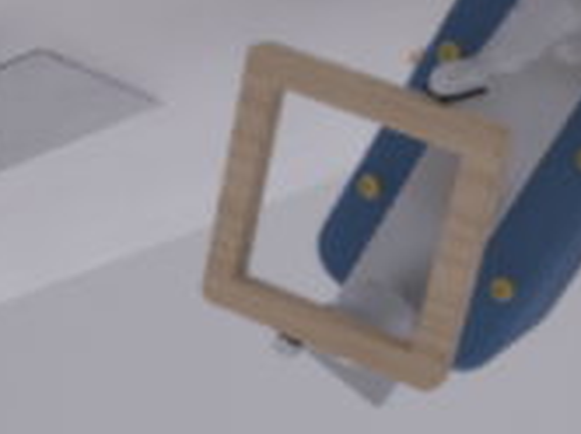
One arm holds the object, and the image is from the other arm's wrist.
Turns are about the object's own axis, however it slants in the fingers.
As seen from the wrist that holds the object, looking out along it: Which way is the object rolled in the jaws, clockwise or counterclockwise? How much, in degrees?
Clockwise, 17°
